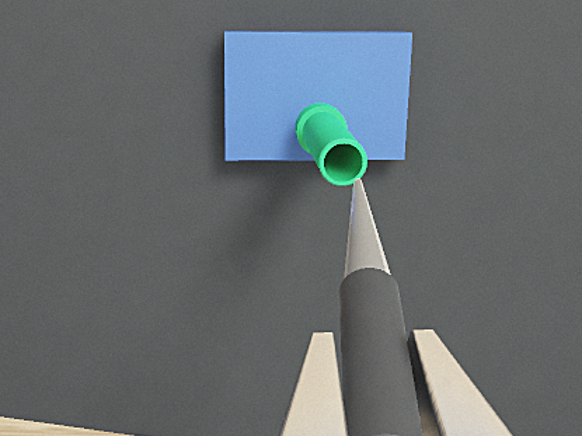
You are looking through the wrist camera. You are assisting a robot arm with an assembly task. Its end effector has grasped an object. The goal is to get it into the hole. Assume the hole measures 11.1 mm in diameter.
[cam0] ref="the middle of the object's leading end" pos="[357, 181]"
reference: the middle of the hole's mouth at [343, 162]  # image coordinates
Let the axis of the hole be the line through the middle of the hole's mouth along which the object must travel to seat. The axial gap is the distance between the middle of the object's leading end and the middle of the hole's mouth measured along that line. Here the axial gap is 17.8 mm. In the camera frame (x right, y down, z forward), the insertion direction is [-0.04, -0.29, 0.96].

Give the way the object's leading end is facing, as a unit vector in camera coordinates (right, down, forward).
[0.07, -0.48, 0.88]
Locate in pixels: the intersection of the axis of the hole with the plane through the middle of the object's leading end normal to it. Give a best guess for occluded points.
[353, 177]
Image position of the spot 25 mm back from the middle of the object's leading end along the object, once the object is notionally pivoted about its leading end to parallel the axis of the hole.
[376, 208]
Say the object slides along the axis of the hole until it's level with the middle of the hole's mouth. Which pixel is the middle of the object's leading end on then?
[347, 165]
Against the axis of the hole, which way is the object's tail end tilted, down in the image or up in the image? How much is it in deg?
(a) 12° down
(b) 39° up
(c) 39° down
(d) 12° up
a
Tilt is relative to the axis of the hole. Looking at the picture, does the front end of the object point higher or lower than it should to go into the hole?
higher
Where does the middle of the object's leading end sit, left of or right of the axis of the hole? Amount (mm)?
1.1 mm right
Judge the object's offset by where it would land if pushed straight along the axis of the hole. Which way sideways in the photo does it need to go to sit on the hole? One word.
left
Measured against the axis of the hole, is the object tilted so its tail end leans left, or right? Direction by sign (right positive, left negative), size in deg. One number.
-6
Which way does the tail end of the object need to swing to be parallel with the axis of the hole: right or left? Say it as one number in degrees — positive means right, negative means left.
6
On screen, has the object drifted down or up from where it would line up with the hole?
Down
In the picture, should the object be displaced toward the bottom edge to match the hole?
No
